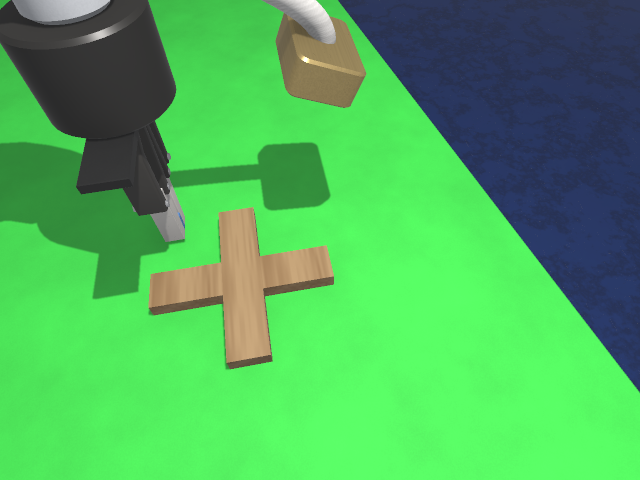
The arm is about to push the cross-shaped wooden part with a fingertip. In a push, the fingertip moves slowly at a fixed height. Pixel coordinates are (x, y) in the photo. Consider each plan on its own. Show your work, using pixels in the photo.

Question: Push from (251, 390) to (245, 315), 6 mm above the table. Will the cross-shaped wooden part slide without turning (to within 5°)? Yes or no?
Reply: Center of mass: (242, 279)
Looking along the push, its line passes 1 mm left of the center of mass.
That leaves almost no lever to turn it.
Answer: Yes

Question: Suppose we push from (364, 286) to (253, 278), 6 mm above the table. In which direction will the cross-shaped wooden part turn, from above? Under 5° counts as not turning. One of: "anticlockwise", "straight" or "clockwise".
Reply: Center of mass: (242, 279)
Looking along the push, its line passes 1 mm right of the center of mass.
The fingertip meets that side 46° from head-on, so it slides along it, and the force ends up right of the center of mass.
That turns it counterclockwise.
Answer: anticlockwise

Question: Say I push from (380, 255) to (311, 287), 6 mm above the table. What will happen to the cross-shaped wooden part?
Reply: Center of mass: (242, 279)
Looking along the push, its line passes 29 mm left of the center of mass.
Pushing on the left turns it clockwise.
Answer: It slides, and turns clockwise by about 5° (seen from above).

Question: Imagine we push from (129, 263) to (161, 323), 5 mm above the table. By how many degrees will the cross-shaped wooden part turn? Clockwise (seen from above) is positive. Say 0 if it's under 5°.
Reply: Center of mass: (242, 279)
Looking along the push, its line passes 58 mm right of the center of mass.
Pushing on the right turns it counterclockwise.
Answer: -22

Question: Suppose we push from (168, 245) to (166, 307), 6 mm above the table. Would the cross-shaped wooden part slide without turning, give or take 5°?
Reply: Center of mass: (242, 279)
Looking along the push, its line passes 51 mm right of the center of mass.
Pushing on the right turns it counterclockwise.
Answer: No

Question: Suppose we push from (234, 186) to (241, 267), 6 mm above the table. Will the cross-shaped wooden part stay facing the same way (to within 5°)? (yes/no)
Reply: Center of mass: (242, 279)
The line of the push goes through the center of mass.
That leaves almost no lever to turn it.
Answer: yes

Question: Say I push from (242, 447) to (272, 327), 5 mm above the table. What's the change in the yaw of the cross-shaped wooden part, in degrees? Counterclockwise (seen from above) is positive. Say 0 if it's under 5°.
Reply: Center of mass: (242, 279)
Looking along the push, its line passes 28 mm right of the center of mass.
Pushing on the right turns it counterclockwise.
Answer: 10

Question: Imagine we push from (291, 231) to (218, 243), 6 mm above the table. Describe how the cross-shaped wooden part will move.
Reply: Center of mass: (242, 279)
Looking along the push, its line passes 34 mm right of the center of mass.
Pushing on the right turns it counterclockwise.
Answer: It slides, and turns counterclockwise by about 30° (seen from above).
